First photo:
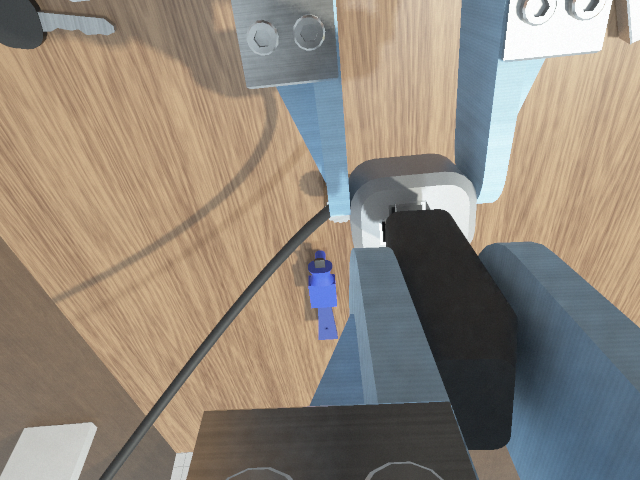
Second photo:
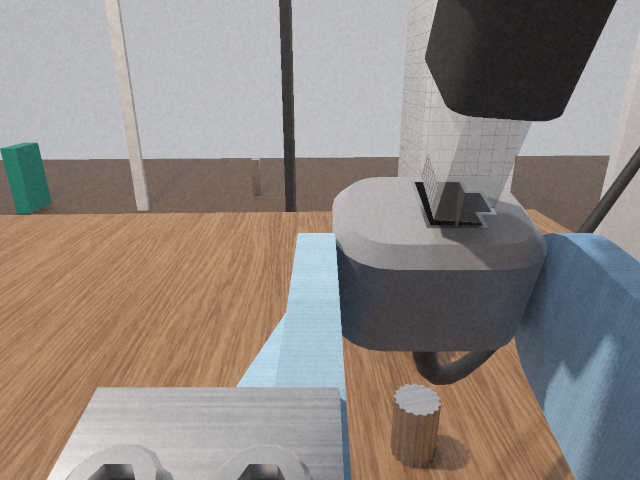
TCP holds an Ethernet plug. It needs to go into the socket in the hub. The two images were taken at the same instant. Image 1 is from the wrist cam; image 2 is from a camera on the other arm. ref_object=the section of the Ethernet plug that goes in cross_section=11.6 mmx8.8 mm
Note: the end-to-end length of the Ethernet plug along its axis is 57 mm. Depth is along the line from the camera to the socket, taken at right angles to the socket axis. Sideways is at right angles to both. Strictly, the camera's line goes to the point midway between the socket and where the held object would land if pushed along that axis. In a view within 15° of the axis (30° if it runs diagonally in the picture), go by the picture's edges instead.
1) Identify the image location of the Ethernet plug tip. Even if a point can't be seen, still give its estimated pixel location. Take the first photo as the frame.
(410, 226)
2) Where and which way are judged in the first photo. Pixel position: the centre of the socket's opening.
(407, 230)
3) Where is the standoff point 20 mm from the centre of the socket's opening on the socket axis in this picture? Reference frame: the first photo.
(425, 275)
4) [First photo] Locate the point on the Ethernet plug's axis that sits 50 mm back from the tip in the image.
(456, 365)
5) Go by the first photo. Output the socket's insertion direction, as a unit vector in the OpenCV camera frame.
[0.01, -0.44, 0.90]
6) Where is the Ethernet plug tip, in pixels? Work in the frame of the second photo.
(449, 195)
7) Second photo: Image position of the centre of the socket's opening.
(445, 202)
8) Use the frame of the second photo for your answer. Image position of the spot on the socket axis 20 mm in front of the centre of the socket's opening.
(475, 53)
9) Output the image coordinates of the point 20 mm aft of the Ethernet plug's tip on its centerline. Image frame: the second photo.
(501, 40)
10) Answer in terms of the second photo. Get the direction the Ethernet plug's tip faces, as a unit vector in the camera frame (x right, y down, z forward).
[-0.07, 0.74, 0.67]
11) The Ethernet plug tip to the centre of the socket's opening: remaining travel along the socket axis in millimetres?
2.3 mm
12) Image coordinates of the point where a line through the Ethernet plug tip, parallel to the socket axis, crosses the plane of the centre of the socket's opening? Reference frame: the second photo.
(446, 209)
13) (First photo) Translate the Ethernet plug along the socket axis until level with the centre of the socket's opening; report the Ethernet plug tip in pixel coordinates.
(408, 221)
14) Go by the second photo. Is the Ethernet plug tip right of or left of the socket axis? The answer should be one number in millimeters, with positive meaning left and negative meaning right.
-0.3
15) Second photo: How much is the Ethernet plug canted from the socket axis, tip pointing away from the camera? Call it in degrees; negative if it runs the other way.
4.8
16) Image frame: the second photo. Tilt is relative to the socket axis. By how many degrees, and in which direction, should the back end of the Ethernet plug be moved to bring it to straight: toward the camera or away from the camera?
4.8°, away from the camera
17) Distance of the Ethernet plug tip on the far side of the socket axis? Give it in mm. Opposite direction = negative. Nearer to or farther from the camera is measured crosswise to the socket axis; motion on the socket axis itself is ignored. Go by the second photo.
-2.0
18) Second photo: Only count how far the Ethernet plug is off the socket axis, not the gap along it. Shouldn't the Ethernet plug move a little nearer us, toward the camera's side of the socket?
No
